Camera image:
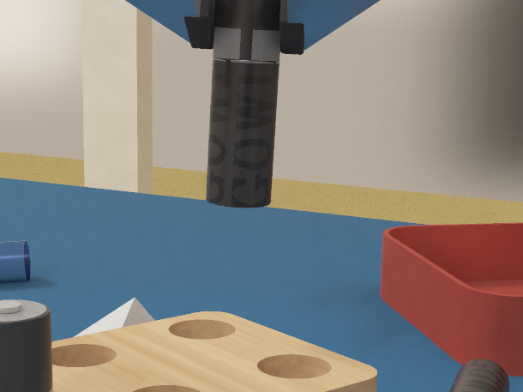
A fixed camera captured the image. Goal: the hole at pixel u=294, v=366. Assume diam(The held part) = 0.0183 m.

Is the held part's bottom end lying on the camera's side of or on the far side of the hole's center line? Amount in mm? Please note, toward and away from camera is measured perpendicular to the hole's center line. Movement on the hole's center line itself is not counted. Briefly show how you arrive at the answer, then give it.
Tip at (238, 202), hole at (294, 366)
Gap along the axis ≈ 37.7 mm
Pushed straight in, it lands at (236, 331)
Its miss has a component of 33.7 px away from the camera
Scale that way ≈ 1.13 px/mm
Offset = 33.7 / 1.13 = 29.8 mm
So: Far side, 29.8 mm
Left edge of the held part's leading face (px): (205, 200)
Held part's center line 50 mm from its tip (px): (248, 20)
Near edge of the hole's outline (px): (295, 378)
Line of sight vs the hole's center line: 71°
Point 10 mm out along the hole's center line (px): (295, 329)
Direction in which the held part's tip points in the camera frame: [-0.06, 0.97, 0.22]
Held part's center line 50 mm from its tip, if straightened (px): (240, 20)
